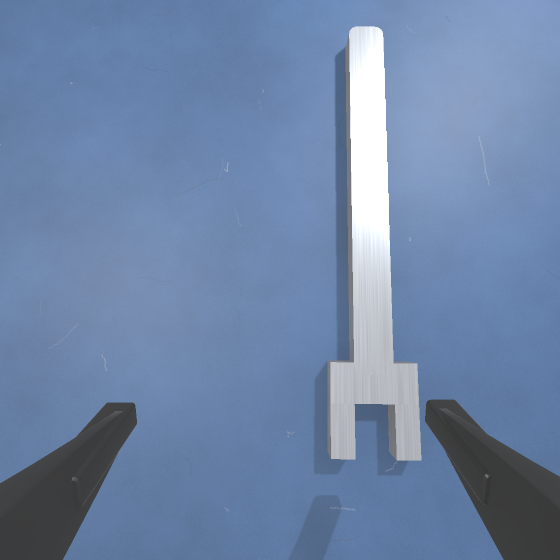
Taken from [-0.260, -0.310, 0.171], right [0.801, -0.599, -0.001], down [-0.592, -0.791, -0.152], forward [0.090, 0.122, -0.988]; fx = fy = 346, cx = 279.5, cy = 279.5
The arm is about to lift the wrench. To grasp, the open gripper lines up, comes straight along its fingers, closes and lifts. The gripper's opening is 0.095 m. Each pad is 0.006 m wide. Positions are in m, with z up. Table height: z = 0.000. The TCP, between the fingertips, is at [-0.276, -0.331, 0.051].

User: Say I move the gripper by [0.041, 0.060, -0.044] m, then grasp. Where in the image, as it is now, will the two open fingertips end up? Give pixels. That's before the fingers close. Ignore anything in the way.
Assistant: [176, 237] and [371, 235]

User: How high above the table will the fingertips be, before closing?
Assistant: 0.007 m

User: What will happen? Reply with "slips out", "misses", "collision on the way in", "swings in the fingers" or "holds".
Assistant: collision on the way in
